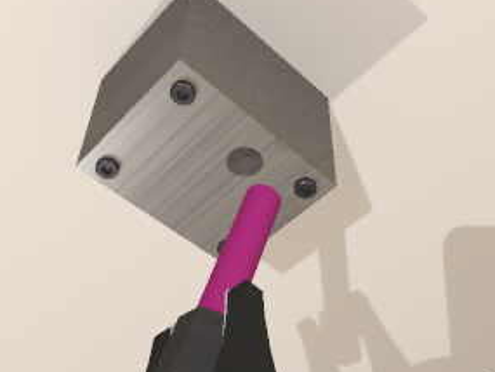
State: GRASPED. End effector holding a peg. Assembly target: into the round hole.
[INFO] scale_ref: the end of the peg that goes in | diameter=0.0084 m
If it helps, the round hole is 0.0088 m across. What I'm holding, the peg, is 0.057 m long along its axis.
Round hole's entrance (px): (244, 162)
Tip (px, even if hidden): (265, 195)
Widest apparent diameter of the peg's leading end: 26 px
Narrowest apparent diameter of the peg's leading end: 19 px
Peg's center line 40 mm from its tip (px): (210, 329)
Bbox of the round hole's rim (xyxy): [226, 147, 263, 176]
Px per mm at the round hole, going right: 4.2
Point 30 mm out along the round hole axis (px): (241, 249)
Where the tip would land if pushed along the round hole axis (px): (265, 164)
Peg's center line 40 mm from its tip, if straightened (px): (264, 328)
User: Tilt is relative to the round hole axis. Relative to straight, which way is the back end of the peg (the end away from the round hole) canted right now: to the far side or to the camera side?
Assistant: Far side
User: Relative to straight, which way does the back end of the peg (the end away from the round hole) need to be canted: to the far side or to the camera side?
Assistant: Camera side
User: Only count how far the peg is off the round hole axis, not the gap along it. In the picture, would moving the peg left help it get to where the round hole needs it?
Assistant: Yes
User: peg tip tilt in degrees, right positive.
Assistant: 15
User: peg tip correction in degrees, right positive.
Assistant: -15
